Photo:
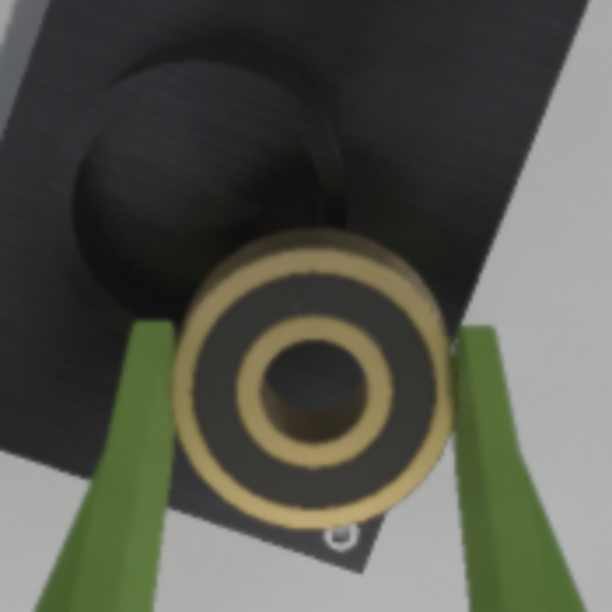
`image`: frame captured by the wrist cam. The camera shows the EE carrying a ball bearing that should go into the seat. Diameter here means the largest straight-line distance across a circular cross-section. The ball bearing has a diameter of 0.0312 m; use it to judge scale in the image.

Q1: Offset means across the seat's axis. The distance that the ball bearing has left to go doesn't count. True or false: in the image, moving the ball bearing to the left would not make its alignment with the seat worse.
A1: True

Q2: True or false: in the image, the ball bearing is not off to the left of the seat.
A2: True

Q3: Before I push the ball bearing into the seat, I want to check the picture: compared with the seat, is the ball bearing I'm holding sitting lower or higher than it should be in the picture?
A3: lower

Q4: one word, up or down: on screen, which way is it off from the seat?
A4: down
